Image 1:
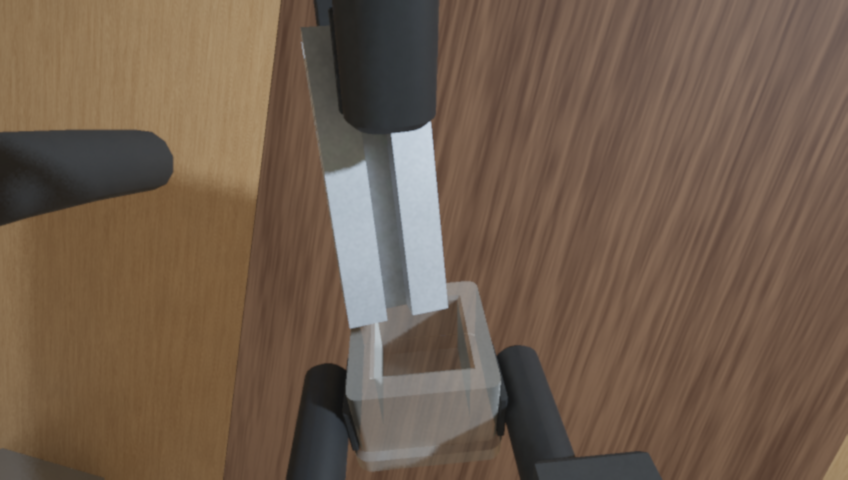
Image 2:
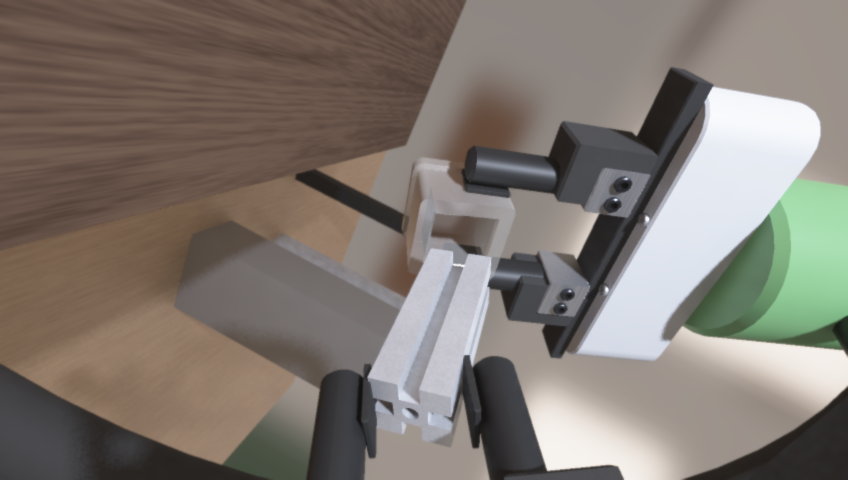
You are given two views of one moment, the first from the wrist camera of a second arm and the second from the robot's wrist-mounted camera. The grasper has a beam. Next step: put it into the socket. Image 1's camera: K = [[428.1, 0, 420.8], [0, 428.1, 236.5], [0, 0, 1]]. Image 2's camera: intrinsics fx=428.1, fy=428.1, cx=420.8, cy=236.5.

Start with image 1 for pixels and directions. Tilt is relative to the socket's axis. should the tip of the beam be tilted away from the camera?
yes
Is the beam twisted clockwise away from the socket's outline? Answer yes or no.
No
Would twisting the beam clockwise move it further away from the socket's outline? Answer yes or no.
No
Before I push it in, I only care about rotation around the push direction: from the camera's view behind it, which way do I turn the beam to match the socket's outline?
Clockwise
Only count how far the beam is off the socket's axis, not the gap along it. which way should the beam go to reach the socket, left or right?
right
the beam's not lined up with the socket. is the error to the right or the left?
to the left
